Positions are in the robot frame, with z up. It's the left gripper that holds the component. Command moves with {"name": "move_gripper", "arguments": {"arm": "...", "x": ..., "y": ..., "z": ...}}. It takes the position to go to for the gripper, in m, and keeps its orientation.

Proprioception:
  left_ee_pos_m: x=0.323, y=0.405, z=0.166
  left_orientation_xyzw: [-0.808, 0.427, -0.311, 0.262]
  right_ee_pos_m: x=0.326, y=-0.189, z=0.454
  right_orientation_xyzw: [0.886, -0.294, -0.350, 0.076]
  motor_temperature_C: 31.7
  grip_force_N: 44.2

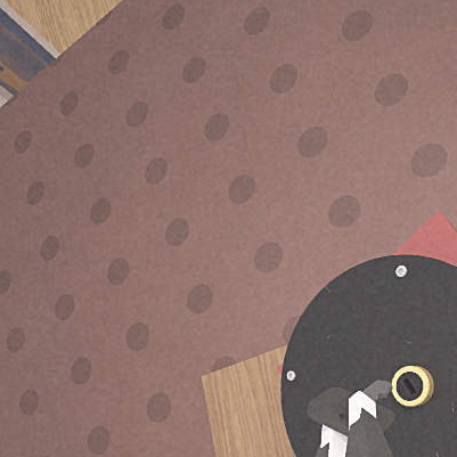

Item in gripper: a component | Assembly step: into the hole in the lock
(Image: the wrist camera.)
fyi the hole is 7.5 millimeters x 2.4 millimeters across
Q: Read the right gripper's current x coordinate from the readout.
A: 0.326

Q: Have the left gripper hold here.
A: {"name": "move_gripper", "arguments": {"arm": "left", "x": 0.323, "y": 0.405, "z": 0.166}}
